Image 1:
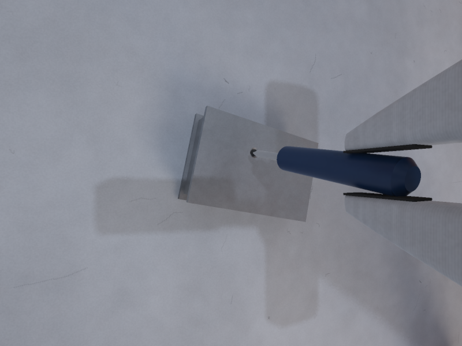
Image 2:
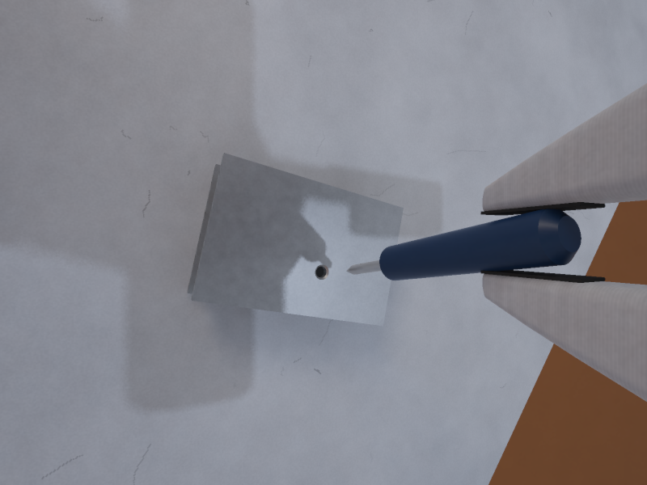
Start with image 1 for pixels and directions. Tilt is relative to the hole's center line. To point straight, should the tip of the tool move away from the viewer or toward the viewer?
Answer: toward
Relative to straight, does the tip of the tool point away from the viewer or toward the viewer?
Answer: away
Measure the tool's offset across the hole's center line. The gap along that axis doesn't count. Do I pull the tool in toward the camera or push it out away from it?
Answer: Push it out away from the camera, 6.1 mm.
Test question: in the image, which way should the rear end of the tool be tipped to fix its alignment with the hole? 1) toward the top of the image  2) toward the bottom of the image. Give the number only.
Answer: 1
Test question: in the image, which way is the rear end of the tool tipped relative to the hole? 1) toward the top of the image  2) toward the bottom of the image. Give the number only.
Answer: 2
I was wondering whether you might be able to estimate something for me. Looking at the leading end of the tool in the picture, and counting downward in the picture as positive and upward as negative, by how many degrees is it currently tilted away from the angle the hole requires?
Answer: -9°
